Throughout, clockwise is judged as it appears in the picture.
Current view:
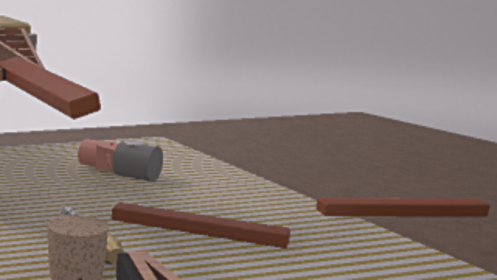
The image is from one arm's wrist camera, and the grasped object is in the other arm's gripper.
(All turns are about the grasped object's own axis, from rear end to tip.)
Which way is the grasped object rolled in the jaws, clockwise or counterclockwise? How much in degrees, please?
15.3° counterclockwise
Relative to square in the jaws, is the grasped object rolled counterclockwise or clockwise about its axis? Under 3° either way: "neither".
counterclockwise
